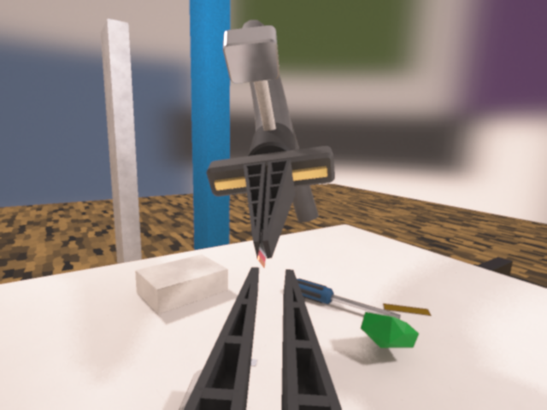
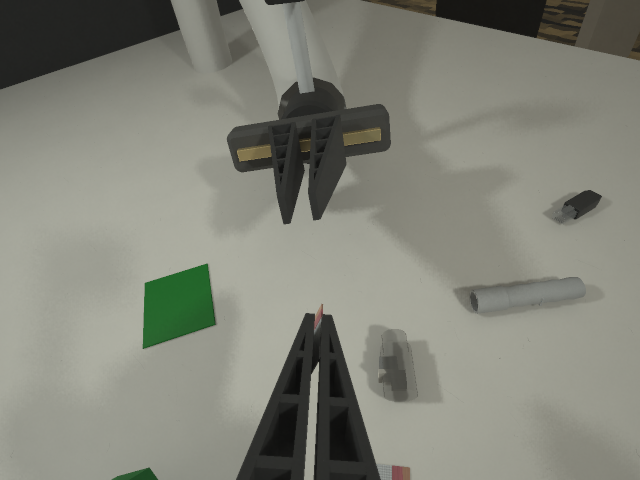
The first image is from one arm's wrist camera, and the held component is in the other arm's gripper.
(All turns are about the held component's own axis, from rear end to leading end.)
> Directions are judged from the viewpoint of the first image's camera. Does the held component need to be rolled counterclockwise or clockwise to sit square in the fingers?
clockwise
